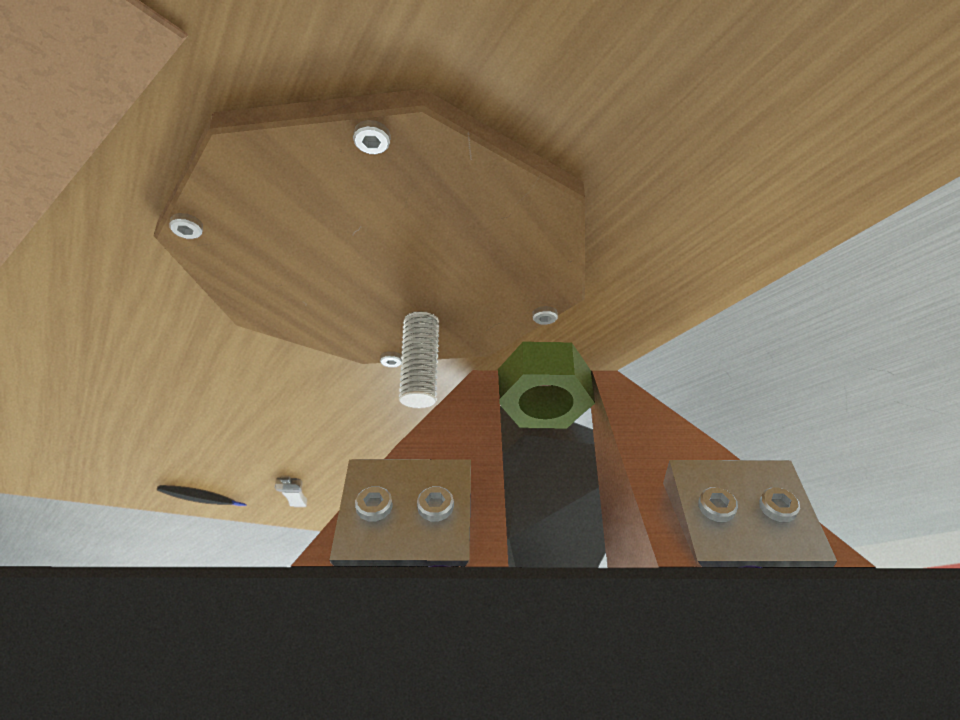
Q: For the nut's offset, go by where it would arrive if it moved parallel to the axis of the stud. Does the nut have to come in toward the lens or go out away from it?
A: out
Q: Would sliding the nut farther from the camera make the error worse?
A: No
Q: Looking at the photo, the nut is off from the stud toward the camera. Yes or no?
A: Yes
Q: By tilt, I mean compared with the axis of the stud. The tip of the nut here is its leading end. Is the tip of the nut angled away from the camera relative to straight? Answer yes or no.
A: yes
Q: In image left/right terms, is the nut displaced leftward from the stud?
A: No
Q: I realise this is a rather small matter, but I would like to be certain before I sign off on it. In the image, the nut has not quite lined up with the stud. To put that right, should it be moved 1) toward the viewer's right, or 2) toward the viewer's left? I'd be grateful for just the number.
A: 2
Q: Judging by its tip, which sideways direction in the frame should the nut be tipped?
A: Left
